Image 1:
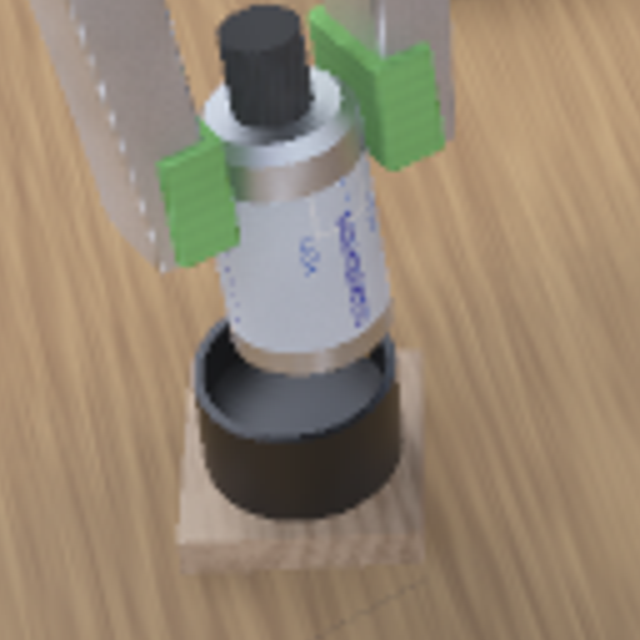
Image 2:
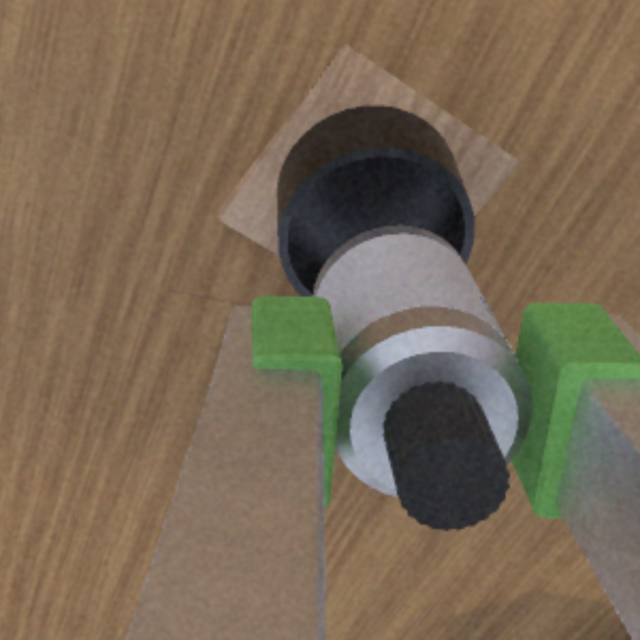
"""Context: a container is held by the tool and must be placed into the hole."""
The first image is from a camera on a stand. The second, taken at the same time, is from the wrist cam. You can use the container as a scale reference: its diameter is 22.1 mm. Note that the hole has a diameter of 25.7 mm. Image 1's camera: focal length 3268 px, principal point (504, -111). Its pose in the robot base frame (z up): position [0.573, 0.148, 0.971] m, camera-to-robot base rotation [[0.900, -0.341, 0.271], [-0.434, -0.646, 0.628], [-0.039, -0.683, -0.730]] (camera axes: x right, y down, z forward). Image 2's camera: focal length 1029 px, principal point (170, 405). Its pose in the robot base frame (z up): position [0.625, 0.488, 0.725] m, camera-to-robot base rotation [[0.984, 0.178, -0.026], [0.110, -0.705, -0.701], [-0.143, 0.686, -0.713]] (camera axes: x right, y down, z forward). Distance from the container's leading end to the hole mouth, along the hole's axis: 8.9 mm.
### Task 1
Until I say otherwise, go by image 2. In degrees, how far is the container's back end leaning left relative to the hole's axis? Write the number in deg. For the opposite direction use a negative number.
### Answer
-3

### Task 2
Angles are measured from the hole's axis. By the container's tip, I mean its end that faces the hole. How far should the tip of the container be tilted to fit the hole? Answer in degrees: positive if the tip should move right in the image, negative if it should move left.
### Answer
+3°

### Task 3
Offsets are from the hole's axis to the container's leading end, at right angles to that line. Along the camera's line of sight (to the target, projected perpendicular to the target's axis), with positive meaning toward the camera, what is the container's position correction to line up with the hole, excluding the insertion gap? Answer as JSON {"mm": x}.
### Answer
{"mm": 4.5}

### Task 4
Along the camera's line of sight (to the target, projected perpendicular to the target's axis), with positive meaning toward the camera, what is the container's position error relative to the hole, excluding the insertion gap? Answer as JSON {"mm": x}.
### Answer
{"mm": -4.5}

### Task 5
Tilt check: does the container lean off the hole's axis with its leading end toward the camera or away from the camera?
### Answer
Away

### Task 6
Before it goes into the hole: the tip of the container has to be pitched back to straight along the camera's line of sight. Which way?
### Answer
Toward the lens
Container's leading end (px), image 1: (314, 333)
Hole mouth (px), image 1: (294, 365)
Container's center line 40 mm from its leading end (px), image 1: (270, 91)
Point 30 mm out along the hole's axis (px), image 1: (275, 208)
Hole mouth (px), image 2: (375, 239)
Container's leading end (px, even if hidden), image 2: (389, 295)
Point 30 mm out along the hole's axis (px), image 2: (397, 353)
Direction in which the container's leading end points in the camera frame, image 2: [0.06, -0.47, 0.88]
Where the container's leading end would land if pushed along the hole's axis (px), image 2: (383, 265)
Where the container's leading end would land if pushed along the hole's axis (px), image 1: (319, 378)
